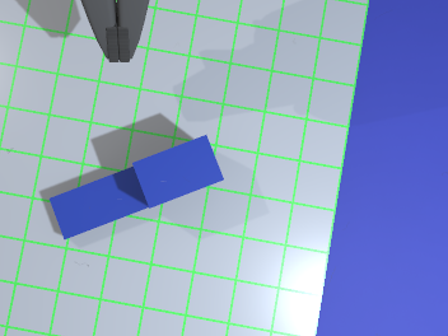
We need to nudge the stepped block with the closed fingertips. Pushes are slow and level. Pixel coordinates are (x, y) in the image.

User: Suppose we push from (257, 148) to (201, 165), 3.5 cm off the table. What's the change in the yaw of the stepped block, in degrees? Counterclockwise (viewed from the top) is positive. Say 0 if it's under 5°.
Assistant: 0
